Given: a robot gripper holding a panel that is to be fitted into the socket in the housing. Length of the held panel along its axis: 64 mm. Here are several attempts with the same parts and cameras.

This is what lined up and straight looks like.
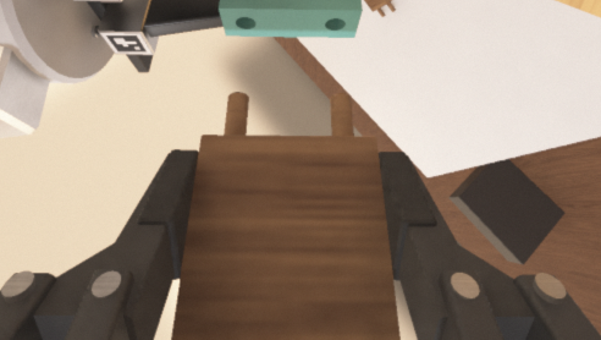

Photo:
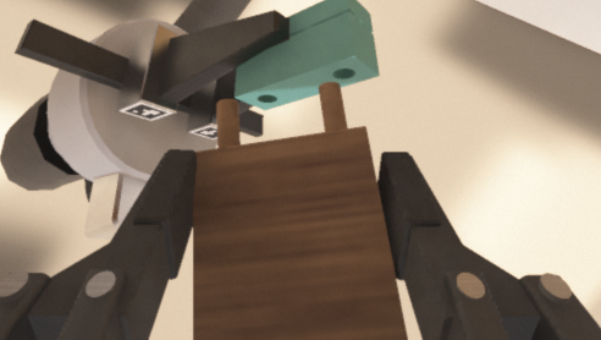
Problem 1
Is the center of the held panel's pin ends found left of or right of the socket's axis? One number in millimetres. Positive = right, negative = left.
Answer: -8
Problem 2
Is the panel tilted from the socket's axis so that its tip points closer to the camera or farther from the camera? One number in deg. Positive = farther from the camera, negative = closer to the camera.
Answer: -7.2
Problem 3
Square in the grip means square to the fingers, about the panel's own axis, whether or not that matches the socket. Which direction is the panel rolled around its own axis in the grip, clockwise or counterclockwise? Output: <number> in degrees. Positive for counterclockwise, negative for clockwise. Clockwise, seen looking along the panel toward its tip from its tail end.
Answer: 11.4

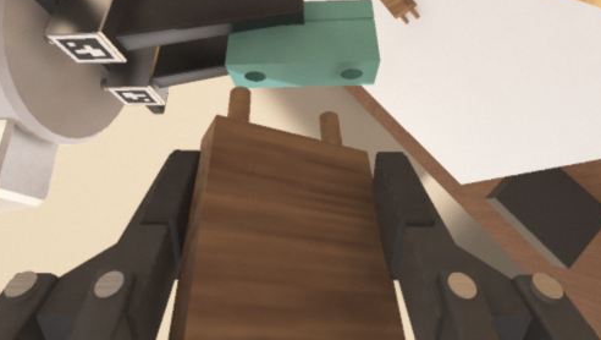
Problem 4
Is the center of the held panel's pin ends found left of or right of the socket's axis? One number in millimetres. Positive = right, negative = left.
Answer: -5
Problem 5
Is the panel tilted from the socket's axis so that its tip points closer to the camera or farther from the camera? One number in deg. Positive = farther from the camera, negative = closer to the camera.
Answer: 13.6
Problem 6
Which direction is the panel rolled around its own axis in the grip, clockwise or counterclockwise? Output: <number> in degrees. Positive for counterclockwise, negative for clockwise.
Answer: -26.0

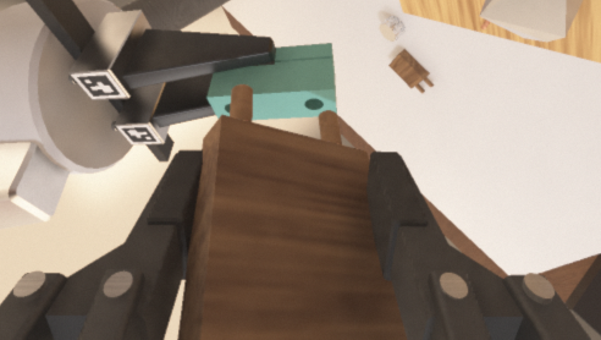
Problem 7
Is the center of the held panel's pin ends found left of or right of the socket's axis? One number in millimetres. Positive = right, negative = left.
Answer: 5
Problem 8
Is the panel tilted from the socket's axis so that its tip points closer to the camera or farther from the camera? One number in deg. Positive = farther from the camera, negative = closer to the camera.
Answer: -1.6
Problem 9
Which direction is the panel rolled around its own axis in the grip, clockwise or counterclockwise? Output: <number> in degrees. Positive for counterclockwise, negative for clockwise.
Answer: -29.8

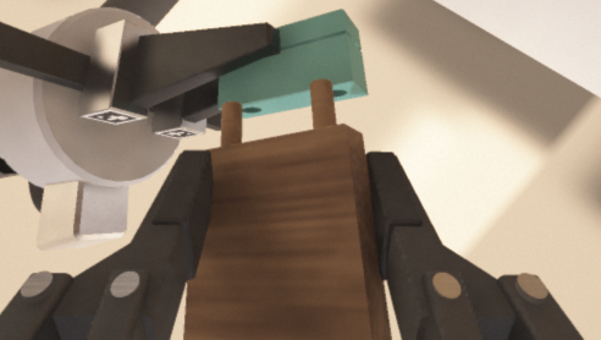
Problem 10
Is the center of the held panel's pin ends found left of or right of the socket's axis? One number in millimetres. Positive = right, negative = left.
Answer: -6
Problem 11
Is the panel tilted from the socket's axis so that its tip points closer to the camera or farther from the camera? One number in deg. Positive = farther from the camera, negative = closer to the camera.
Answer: 1.1
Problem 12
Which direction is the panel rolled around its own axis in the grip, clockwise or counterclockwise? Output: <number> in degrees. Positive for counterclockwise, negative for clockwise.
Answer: 29.6

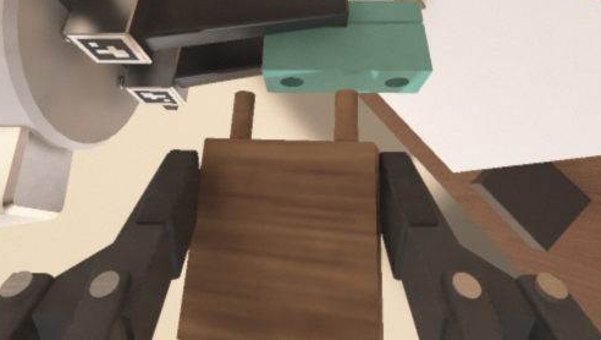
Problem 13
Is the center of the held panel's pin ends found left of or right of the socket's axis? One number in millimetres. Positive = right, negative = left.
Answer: -16
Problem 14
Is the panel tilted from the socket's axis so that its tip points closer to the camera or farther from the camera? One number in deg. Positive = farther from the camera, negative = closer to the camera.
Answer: -9.0
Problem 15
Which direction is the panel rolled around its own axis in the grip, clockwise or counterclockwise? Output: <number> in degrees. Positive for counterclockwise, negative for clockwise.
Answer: 18.0

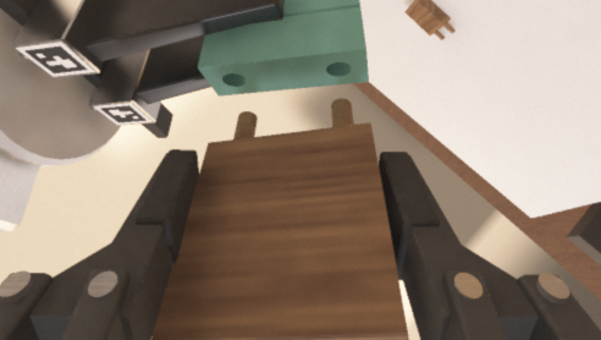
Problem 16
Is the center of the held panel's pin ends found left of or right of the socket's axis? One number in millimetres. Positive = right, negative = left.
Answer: 3
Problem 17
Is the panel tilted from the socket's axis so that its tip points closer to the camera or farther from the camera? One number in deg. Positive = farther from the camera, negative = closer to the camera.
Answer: 15.9
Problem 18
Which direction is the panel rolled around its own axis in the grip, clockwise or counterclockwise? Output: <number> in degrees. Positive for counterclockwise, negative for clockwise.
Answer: 13.8
